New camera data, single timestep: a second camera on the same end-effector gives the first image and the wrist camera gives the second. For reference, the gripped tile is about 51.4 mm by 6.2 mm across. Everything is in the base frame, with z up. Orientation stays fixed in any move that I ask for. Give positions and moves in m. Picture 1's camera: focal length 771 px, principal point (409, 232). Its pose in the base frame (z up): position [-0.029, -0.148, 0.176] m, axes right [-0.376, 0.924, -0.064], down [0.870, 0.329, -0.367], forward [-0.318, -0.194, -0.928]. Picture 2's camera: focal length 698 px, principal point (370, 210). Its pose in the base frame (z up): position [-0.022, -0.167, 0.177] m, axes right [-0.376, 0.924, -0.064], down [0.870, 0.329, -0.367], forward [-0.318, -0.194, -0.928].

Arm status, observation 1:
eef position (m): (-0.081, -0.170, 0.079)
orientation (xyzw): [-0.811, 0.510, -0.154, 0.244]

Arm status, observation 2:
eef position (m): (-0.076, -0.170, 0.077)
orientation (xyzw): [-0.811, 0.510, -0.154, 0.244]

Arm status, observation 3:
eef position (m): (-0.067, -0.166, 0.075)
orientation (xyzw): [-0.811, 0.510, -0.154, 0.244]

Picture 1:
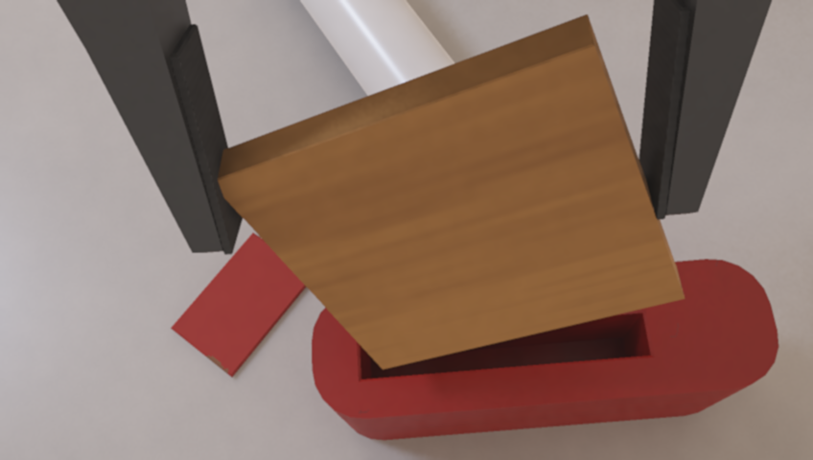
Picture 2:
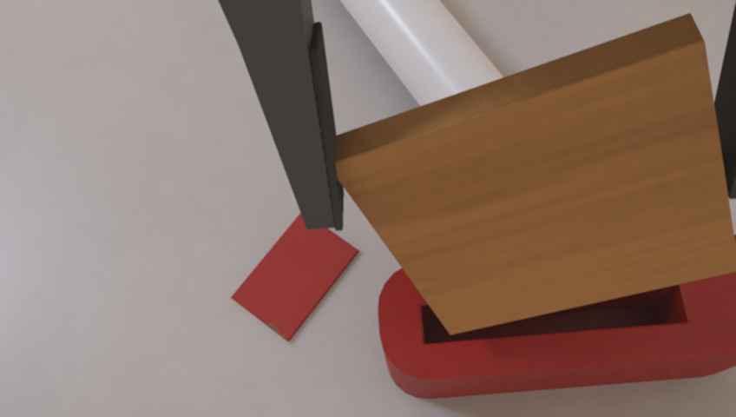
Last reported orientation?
[-0.811, 0.510, -0.154, 0.244]
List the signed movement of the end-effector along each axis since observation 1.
(0.014, 0.004, -0.004)
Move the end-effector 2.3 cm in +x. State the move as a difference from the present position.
(0.023, 0.000, 0.000)
